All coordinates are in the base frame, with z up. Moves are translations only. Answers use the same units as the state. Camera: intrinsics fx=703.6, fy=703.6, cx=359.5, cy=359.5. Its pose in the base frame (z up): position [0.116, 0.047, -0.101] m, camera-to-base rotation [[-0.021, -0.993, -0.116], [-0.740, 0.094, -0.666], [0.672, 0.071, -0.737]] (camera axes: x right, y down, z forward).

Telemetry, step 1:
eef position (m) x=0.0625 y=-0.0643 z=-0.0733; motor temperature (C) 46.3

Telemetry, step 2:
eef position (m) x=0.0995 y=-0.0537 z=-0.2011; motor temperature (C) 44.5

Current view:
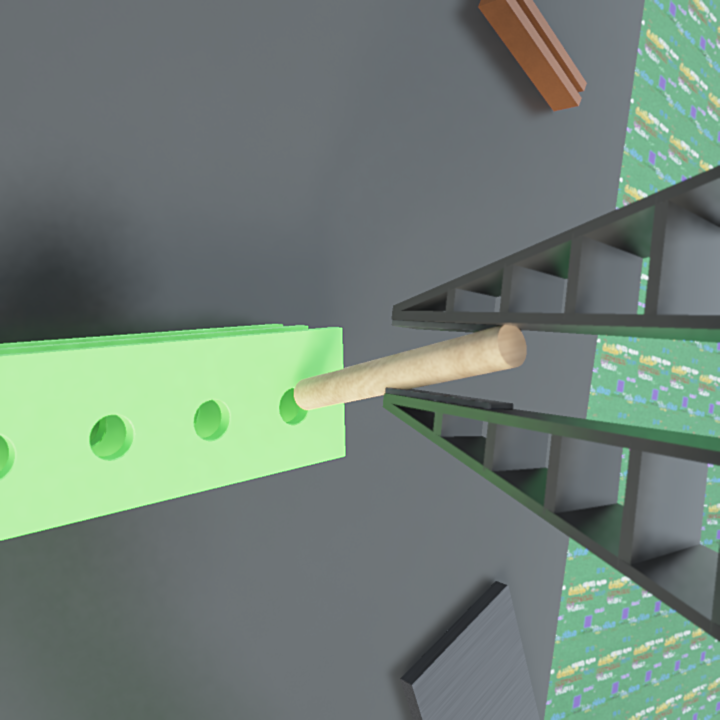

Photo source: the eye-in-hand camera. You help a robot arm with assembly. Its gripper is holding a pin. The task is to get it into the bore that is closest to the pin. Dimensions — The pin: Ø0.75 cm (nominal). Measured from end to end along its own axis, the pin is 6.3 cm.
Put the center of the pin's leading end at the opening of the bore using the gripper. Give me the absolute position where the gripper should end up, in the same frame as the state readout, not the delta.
x=0.0965 y=-0.0523 z=-0.2042
